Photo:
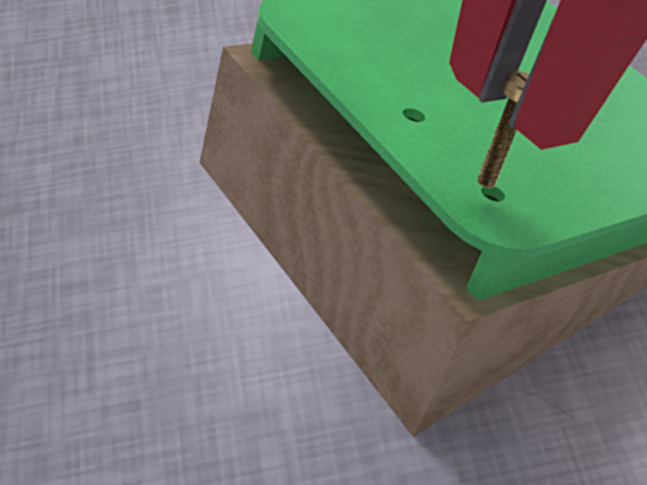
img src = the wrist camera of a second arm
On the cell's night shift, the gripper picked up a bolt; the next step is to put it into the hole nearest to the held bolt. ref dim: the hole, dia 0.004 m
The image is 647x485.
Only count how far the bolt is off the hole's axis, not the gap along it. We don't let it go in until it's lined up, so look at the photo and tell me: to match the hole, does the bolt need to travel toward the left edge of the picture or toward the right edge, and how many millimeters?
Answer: Toward the right edge, 1.7 mm

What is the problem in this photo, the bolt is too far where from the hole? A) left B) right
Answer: A

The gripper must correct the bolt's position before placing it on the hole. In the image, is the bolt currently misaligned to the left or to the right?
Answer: To the left

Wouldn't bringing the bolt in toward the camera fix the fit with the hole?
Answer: No

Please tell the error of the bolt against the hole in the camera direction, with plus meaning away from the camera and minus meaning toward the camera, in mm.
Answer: -3.2 mm

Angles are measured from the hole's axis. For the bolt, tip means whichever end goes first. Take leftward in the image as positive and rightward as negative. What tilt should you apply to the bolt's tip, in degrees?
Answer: 2°

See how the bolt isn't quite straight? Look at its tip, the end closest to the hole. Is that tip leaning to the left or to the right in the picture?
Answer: Right
